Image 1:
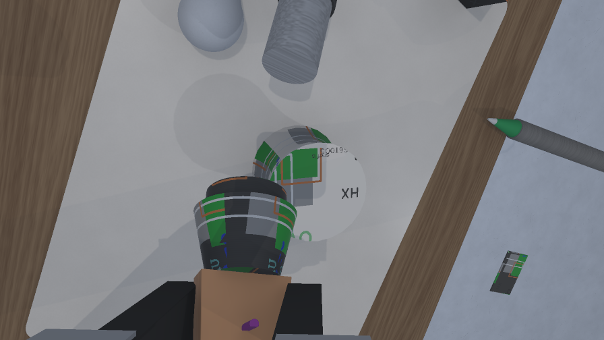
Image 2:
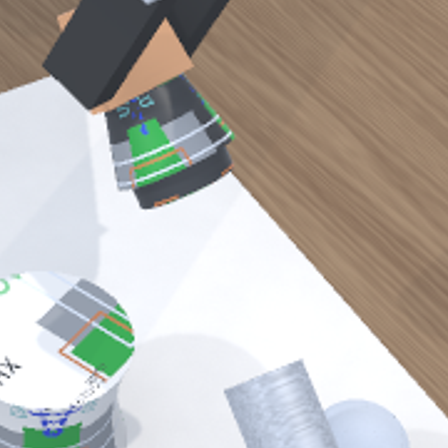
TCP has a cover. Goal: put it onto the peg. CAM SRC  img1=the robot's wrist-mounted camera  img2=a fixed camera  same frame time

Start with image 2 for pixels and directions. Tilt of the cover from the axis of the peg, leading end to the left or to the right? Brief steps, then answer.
Leading end at (187,187)
30 mm back along its center line: (147,100)
If it were straight, that would be at (151,99)
The difference has a component of 3.9 px to the left
At about 3.21 px/mm, that's 3.9 / 3.21 = 1.2 mm
Its back end leans asin(1.2 / 30) = 2° that way, so its leading end points to the right
Answer: Right
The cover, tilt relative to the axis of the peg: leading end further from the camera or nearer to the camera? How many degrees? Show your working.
If it were straight, the cover would be seen about 96° from end-on
It's seen about 82° from end-on
Its back end leans 96 - 82 = 14° nearer to the camera, so its leading end points further from the camera
Answer: Further, 14°
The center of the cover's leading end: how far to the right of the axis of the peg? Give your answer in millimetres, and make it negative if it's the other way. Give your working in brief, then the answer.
Leading end at (187,187), peg at (262,374)
Gap along the axis ≈ 62.4 mm
Pushed straight on, it lands at (265,373)
Its miss has a component of 3.0 px to the right
Scale that way ≈ 3.27 px/mm
Offset = 3.0 / 3.27 = 0.9 mm
Answer: 0.9
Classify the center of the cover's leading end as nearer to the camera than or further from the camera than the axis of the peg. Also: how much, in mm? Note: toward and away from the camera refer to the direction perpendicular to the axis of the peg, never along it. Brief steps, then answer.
Image 2: leading end at (187,187), peg at (262,374)
Image 1: leading end at (247,194), peg at (289,67)
Let g be the gap along the axis, d the offset away from image 2's camera, and s the offset to the right in image 2
s ≈ 0.9 mm
In image 2 it looks 62.4 mm out along the axis: 1.0 g = 62.4
In image 1 it looks -3.7 mm across the axis (right is positive): -0.64 d - 0.77 s = -3.7
Solving: g = 62.4 mm, d = 4.7 mm
Answer: Further, 4.7 mm
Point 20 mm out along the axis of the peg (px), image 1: (279,104)
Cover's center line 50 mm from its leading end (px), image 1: (240,326)
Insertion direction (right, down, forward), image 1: [0.20, -0.91, 0.36]
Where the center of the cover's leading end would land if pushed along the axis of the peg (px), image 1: (280,68)
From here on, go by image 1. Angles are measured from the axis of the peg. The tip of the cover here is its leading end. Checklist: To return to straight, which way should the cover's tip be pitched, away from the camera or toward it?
The tip should be pitched 10° toward the camera.
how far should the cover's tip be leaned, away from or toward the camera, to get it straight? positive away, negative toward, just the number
-10°
